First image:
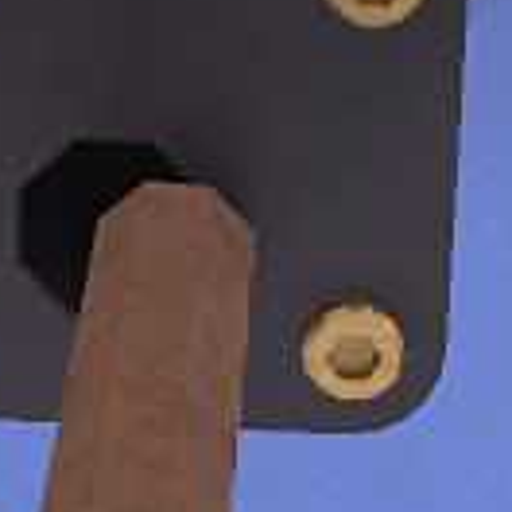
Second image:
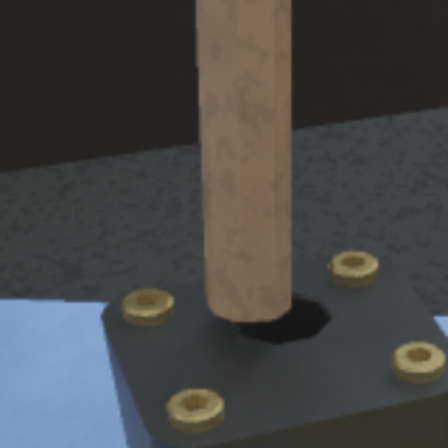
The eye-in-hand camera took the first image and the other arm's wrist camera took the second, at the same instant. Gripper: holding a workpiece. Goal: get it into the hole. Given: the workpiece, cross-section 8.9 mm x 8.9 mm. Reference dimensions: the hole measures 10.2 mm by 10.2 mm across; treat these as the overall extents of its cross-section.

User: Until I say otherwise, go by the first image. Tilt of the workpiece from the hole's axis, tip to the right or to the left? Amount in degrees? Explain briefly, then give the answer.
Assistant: Tip at (175, 254)
20 mm back along its center line: (148, 438)
If it were straight, that would be at (195, 406)
The difference has a component of 50.3 px to the left
At about 19.7 px/mm, that's 50.3 / 19.7 = 2.6 mm
Its tail end leans asin(2.6 / 20) = 7° that way, so its tip points to the right
=> Right, 7°
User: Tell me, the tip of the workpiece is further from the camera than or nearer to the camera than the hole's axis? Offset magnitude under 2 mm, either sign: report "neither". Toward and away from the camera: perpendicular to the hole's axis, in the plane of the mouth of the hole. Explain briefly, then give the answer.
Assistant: The first image: tip at (175, 254), hole at (110, 229)
The second image: tip at (248, 306), hole at (282, 317)
Let g be the gap along the axis, d the offset away from the first image's camera, and s the offset to the right in the first image
s ≈ 3.5 mm
In the first image it looks 1.6 mm out along the axis: 0.37 g + 0.93 d - 0.02 s = 1.6
In the second image it looks 1.4 mm out along the axis: 0.86 g + 0.48 d - 0.2 s = 1.4
Solving: g = 1.9 mm, d = 1.1 mm
=> neither
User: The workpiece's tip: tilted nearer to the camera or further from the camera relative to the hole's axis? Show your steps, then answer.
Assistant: Tip at (175, 254)
20 mm back along its center line: (148, 438)
If it were straight, that would be at (195, 406)
The difference has a component of 29.5 px further from the camera
At about 18.69 px/mm, that's 29.5 / 18.69 = 1.6 mm
Its tail end leans asin(1.6 / 20) = 5° that way, so its tip points nearer to the camera
=> Nearer
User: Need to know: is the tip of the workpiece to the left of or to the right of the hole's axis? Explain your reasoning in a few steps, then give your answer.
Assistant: Tip at (175, 254), hole at (110, 229)
Gap along the axis ≈ 1.8 mm
Pushed straight in, it lands at (173, 241)
Its miss has a component of 61.5 px to the right
Scale that way ≈ 17.39 px/mm
Offset = 61.5 / 17.39 = 3.5 mm
=> Right
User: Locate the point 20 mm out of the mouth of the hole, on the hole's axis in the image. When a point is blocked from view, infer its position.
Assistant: (122, 377)
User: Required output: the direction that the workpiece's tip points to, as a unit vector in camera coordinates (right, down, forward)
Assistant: [0.14, -0.25, 0.96]
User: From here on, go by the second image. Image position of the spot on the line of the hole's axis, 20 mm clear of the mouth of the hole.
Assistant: (266, 153)
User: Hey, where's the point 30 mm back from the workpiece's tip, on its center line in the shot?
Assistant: (244, 31)
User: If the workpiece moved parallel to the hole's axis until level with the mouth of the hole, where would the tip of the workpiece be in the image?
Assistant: (250, 320)
